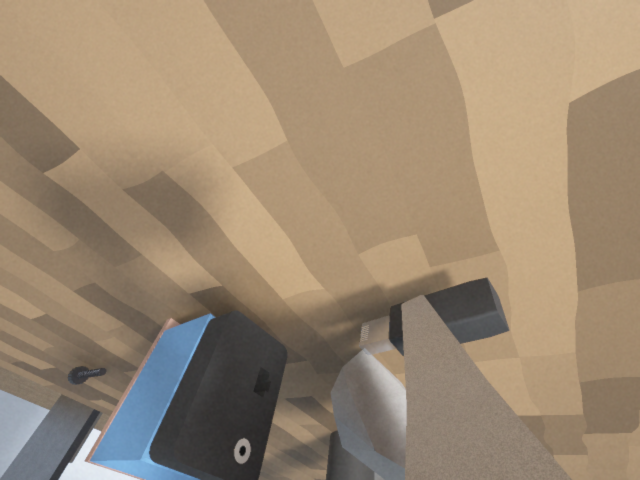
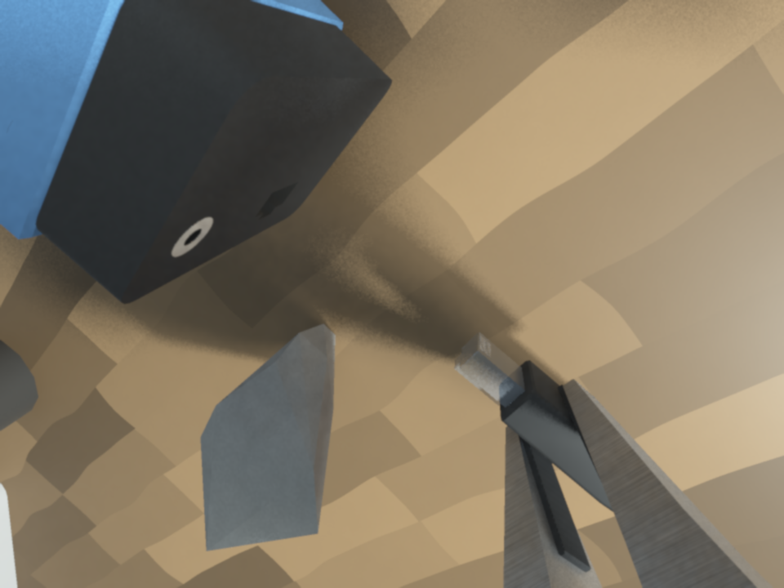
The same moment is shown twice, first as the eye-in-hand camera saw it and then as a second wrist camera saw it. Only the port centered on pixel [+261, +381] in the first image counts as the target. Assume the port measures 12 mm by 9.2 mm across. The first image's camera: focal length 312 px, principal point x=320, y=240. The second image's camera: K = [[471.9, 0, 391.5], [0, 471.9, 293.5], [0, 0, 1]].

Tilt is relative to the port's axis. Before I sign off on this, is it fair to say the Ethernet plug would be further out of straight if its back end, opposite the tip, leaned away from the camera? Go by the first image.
No
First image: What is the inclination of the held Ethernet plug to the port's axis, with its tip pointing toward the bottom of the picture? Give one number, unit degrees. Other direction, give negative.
2
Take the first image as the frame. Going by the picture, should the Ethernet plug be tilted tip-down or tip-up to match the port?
tip-up
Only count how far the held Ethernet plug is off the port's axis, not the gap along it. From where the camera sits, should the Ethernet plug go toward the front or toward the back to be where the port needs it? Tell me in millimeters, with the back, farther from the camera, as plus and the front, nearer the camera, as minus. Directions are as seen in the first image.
-6.3 mm
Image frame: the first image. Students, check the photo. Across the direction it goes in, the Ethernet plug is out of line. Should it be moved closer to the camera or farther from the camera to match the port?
Closer
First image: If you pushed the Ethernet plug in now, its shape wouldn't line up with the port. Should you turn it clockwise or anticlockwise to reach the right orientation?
Turn it anticlockwise.
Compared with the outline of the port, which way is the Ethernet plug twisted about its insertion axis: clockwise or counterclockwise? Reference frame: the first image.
It's twisted clockwise.
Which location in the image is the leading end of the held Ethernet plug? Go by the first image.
x=364, y=339
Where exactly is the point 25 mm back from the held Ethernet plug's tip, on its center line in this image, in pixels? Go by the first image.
x=419, y=324
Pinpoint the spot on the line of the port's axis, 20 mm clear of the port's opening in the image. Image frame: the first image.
x=293, y=376
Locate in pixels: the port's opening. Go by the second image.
x=277, y=198
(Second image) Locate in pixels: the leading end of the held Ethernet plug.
x=469, y=349
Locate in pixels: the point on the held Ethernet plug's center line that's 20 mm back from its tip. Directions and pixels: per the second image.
x=529, y=400
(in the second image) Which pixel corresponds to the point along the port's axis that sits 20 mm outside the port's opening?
x=345, y=261
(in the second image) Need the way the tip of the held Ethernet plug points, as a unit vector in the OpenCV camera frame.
[-0.76, -0.64, -0.07]
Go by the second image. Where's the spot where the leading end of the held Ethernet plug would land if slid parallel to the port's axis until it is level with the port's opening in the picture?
x=298, y=190
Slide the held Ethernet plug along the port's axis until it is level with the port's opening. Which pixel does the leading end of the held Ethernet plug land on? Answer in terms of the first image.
x=268, y=360
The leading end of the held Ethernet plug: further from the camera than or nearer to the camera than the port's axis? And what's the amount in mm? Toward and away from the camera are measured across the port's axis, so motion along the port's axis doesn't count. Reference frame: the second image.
Further, 9.9 mm
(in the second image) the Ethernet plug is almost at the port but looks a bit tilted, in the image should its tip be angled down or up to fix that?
its tip should be angled up.
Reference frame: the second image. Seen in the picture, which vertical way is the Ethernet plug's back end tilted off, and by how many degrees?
Up, 3°
